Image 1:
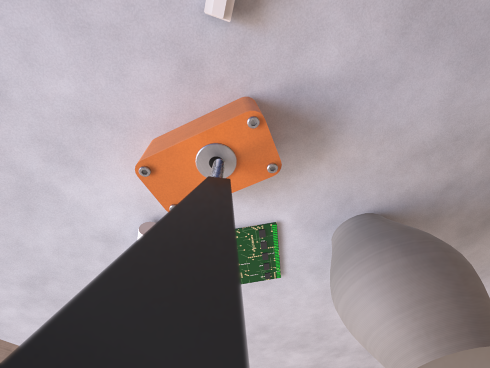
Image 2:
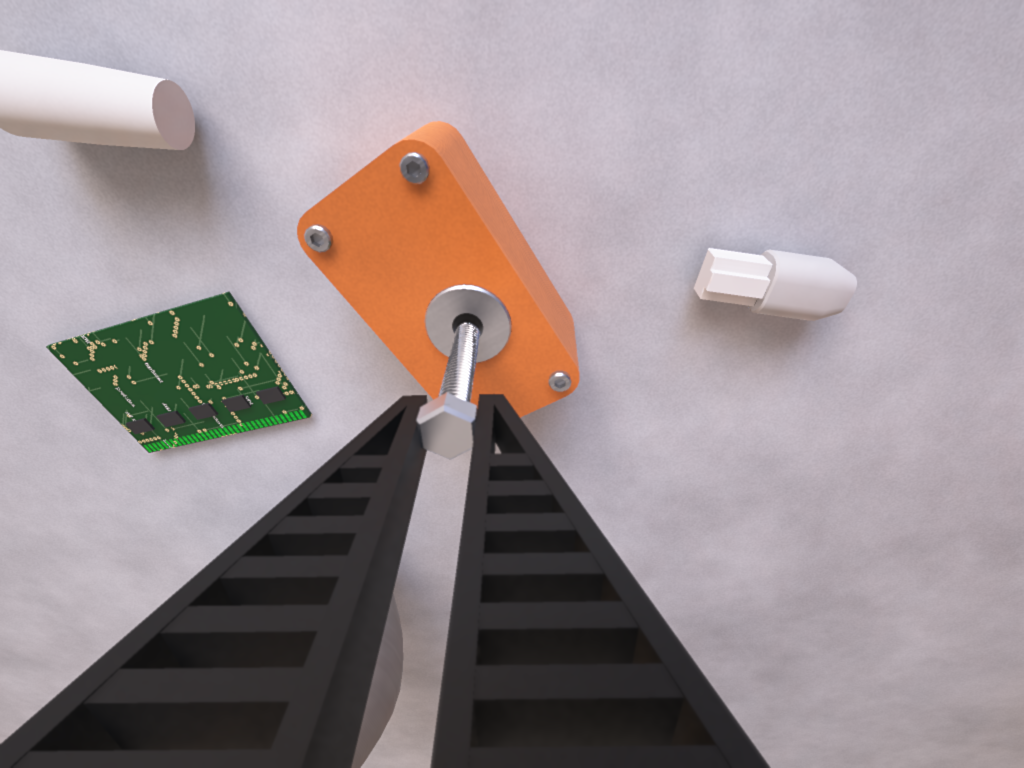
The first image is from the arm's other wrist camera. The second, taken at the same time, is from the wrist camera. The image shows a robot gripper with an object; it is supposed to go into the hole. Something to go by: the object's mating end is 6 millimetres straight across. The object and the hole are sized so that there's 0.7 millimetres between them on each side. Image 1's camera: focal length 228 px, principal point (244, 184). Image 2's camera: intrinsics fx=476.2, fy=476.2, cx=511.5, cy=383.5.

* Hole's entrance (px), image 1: (216, 163)
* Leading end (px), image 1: (219, 163)
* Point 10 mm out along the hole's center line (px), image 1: (216, 173)
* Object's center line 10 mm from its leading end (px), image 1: (217, 172)
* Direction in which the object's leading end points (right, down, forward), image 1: [0.00, -0.49, 0.87]
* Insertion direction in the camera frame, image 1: [-0.09, -0.54, 0.83]
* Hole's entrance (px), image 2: (467, 327)
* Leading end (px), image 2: (467, 334)
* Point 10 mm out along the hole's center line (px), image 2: (461, 348)
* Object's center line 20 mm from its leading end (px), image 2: (459, 373)
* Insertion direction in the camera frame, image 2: [0.05, -0.57, 0.82]
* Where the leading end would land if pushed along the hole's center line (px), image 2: (468, 333)
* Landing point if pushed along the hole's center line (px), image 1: (219, 163)

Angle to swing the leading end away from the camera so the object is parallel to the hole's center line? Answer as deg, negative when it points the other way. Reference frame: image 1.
-3

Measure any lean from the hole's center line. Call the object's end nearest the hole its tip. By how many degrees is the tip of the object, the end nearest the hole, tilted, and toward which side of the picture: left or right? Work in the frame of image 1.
6° to the right

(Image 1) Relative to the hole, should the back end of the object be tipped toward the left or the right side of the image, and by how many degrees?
Toward the right side, 6 degrees

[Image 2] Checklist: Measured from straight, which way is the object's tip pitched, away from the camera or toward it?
The tip is pitched 6° away from the camera.

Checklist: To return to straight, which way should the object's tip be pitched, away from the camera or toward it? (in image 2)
The tip should be pitched 6° toward the camera.
